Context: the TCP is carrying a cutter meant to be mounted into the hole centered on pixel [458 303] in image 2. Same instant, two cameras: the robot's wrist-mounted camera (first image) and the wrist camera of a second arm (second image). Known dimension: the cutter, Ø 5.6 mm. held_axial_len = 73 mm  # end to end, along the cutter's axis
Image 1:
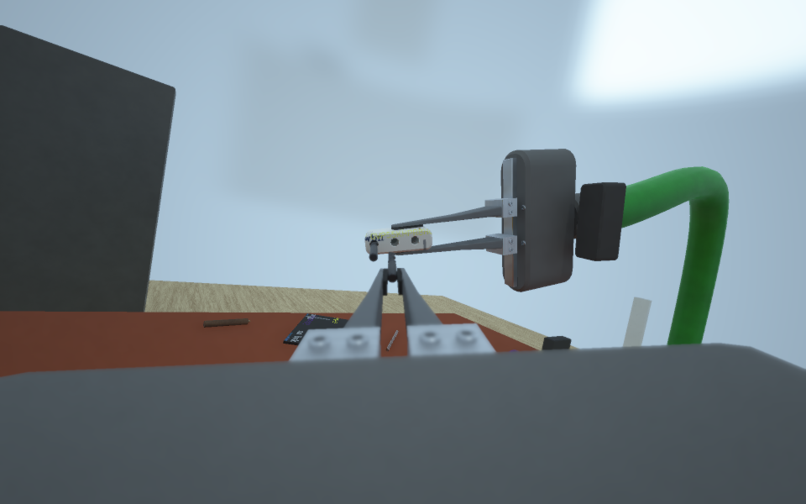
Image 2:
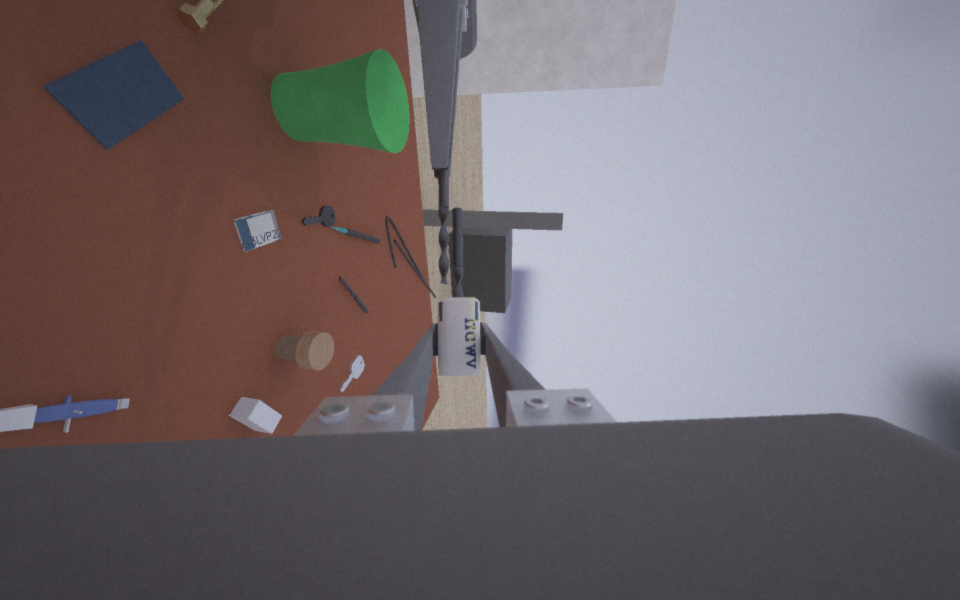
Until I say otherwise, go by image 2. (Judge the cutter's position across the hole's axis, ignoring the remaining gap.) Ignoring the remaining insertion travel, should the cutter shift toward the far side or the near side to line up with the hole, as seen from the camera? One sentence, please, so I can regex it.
It should shift toward the near side.
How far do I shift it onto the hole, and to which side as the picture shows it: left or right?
7 mm to the right
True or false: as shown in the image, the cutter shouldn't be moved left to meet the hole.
True
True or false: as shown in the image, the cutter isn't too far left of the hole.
False
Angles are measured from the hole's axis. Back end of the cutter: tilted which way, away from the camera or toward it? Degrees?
Away from the camera, 3°
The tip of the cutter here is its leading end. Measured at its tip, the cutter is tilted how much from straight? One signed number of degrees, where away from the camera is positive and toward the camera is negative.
-3°
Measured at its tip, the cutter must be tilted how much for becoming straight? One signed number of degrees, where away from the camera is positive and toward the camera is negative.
+3°
